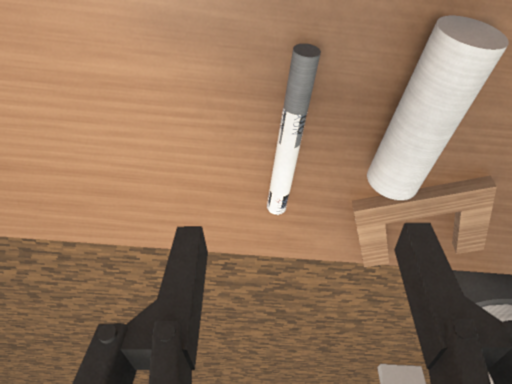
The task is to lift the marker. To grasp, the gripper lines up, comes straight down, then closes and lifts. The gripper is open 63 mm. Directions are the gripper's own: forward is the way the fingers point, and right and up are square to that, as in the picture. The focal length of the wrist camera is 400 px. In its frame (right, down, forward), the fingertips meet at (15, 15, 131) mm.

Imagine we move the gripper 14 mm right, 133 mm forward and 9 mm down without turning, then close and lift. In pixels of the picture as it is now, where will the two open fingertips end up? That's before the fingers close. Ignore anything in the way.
(253, 57) and (364, 54)

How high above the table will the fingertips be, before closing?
15 mm

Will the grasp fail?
Yes.

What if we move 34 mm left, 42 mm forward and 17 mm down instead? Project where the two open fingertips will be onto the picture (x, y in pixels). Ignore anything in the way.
(142, 185) and (287, 182)

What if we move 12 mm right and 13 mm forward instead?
(243, 208) and (425, 205)

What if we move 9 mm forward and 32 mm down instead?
(218, 269) and (375, 267)
